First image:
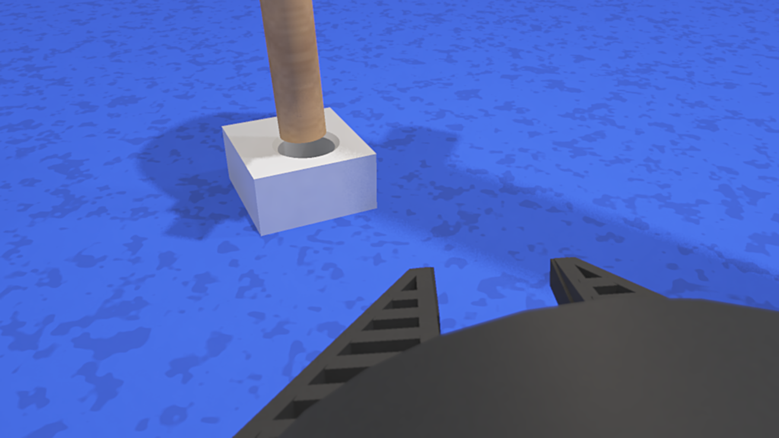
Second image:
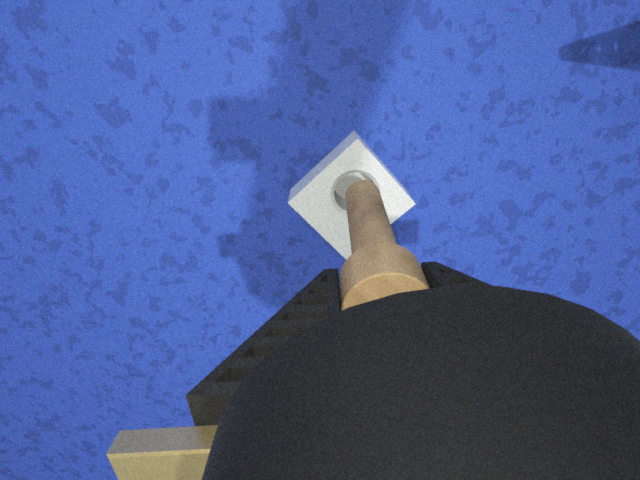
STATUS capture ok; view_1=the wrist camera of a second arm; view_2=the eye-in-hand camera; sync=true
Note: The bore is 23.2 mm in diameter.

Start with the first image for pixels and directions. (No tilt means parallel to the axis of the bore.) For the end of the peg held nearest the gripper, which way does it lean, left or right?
left

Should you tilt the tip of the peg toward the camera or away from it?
away

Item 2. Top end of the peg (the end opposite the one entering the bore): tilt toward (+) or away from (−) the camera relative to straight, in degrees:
-2°

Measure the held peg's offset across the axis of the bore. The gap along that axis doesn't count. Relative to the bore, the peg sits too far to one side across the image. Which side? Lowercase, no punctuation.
left

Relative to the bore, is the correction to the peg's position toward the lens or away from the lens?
Away from the lens

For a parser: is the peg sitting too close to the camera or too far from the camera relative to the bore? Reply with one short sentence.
It is too close to the camera.

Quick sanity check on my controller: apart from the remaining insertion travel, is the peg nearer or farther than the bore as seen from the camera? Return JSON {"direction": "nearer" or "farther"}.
{"direction": "nearer"}
